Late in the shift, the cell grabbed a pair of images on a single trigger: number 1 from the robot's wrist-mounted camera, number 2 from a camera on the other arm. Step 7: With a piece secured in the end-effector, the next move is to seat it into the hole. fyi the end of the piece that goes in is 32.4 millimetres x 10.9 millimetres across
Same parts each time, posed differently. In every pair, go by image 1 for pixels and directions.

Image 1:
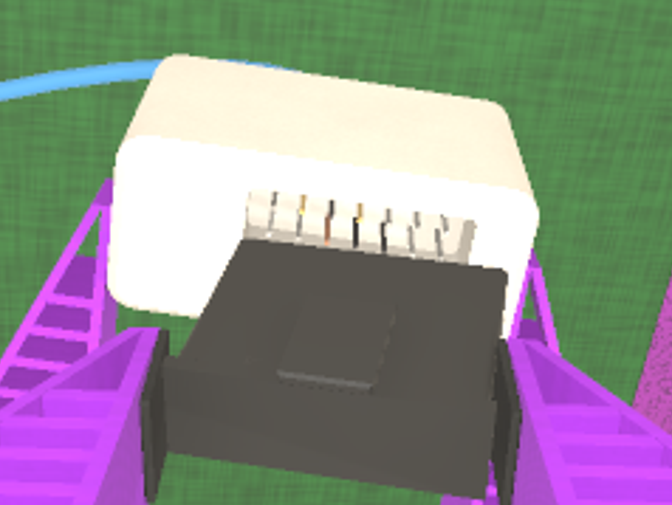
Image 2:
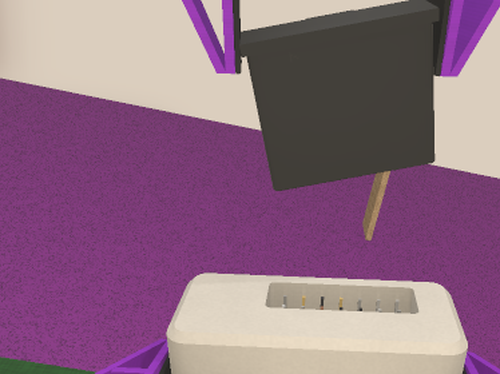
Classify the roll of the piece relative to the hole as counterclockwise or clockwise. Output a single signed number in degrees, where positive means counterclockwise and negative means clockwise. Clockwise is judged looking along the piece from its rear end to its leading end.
7.3

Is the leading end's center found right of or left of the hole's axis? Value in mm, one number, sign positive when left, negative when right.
-1
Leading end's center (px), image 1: (370, 290)
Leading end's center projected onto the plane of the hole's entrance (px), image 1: (367, 198)
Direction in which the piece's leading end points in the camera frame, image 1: [0.21, -0.52, 0.83]

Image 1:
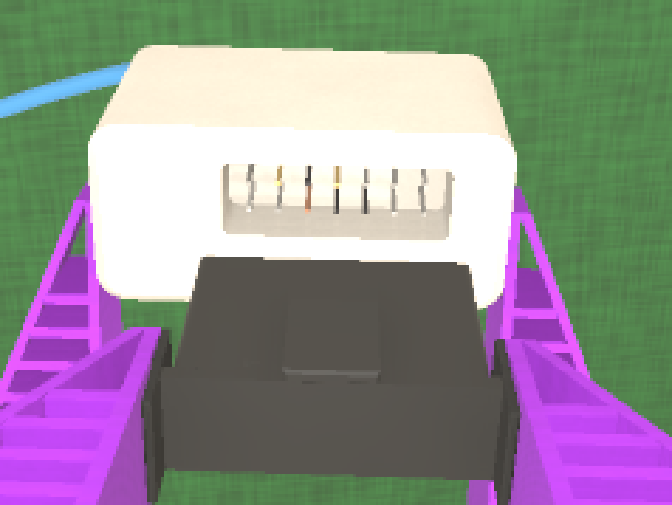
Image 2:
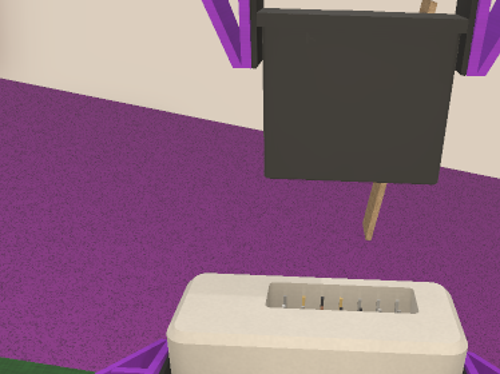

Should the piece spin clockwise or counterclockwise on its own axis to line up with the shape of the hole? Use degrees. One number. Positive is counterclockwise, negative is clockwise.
0.0

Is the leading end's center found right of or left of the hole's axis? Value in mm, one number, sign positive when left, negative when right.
0
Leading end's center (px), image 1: (333, 298)
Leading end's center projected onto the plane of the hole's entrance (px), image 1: (336, 202)
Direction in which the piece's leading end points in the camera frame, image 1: [0.02, -0.47, 0.88]

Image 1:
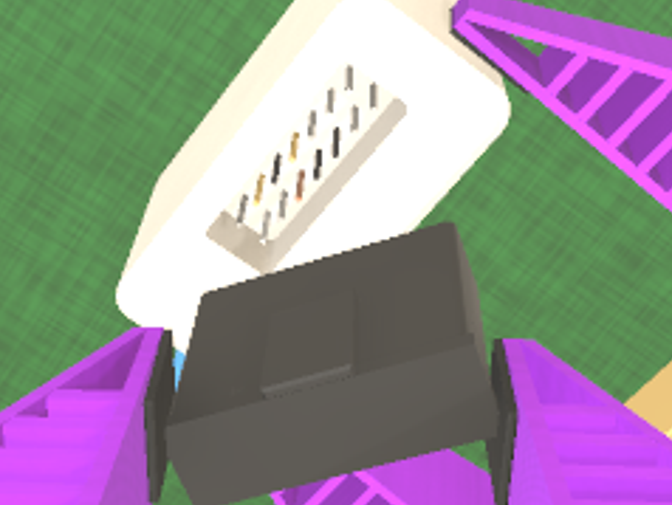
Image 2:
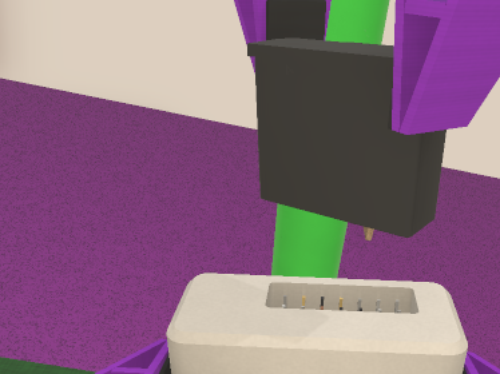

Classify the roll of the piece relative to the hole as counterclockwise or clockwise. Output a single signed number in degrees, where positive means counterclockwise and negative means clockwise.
-32.9

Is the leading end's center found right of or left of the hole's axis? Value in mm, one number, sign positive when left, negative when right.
-6
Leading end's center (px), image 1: (338, 293)
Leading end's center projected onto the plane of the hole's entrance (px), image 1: (341, 209)
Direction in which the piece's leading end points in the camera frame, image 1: [0.05, -0.50, 0.86]

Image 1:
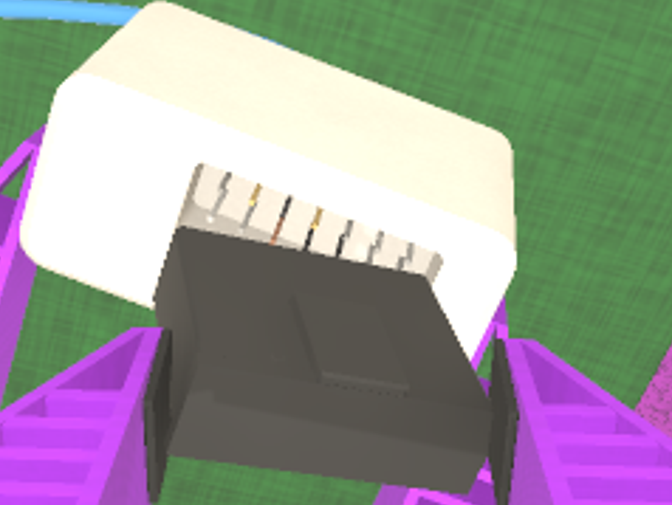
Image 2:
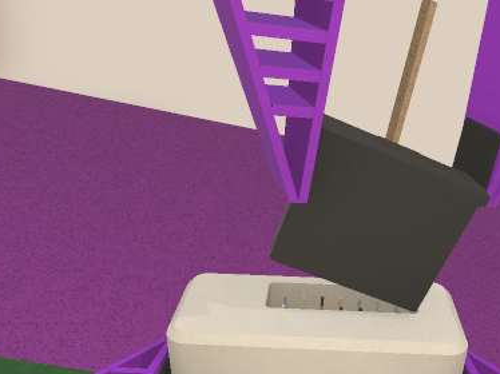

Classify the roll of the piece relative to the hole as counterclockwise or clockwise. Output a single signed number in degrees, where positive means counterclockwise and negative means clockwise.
0.2

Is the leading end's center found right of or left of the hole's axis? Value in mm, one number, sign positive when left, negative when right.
0
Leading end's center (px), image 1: (292, 287)
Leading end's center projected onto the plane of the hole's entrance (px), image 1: (301, 262)
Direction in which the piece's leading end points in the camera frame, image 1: [-0.20, -0.53, 0.82]

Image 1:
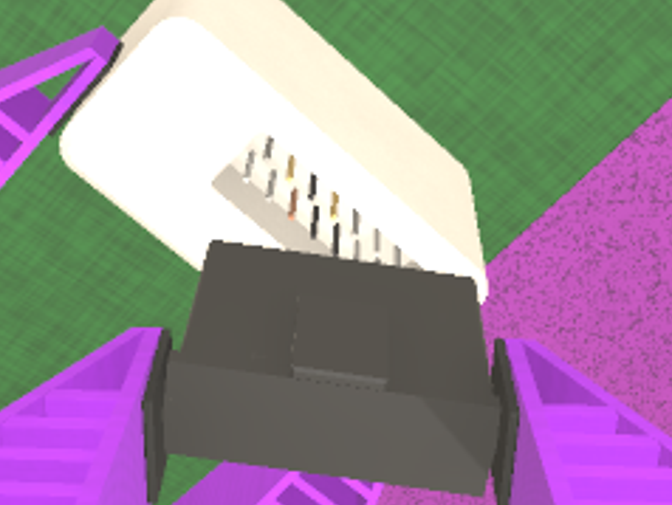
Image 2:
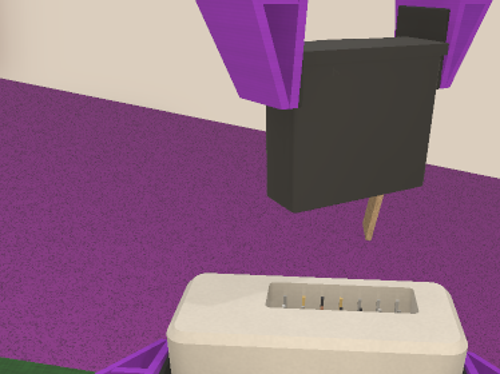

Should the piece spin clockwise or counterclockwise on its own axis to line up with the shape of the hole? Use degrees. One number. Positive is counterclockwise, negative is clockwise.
-34.5

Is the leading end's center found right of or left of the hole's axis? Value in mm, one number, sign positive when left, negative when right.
-2
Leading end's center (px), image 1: (337, 296)
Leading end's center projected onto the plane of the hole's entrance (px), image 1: (341, 213)
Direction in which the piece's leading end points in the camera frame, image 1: [0.04, -0.48, 0.87]
